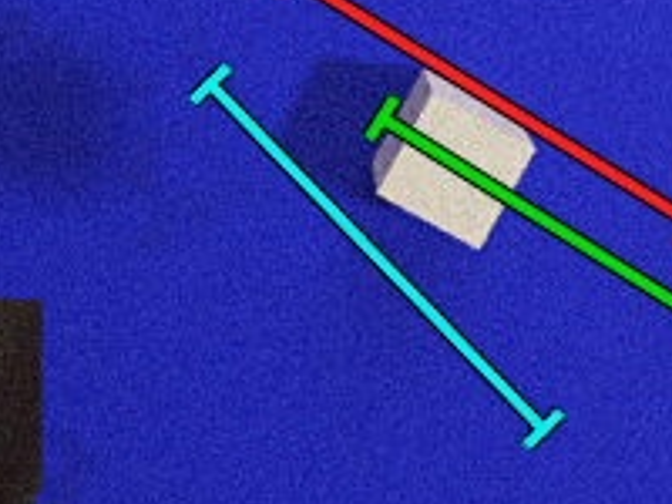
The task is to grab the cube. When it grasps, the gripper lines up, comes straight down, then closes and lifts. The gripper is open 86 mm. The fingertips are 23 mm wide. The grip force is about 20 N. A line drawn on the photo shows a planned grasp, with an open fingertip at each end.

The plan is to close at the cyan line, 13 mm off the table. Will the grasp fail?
Yes
